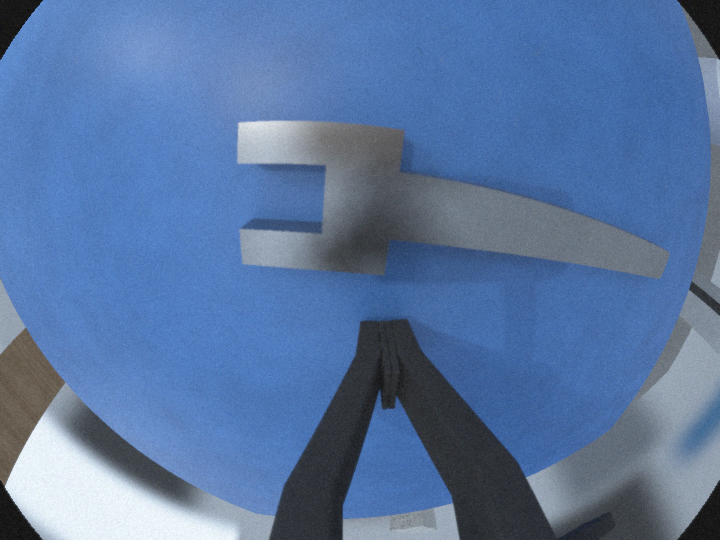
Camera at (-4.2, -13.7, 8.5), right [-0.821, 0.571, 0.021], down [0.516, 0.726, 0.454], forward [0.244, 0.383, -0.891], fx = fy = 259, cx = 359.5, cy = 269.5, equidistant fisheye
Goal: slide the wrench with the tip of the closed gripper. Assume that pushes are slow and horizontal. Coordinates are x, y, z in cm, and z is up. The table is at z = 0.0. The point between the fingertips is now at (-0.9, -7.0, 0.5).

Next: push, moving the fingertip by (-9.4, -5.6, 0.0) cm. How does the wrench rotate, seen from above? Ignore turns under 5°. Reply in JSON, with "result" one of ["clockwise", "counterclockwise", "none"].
{"result": "clockwise"}
